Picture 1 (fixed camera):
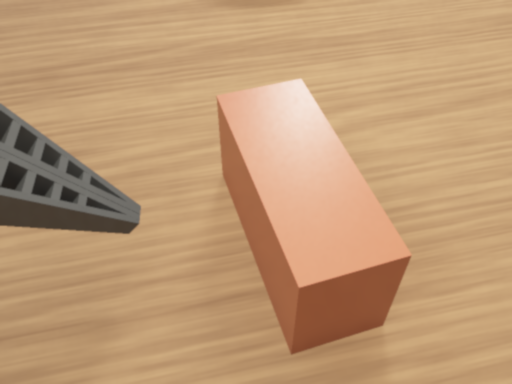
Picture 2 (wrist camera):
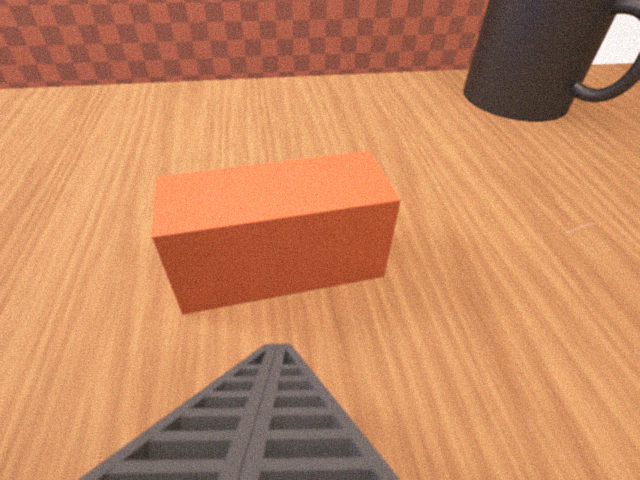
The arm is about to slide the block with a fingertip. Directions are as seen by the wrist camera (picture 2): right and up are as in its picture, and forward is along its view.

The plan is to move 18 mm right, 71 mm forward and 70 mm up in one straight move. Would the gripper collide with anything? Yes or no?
Yes
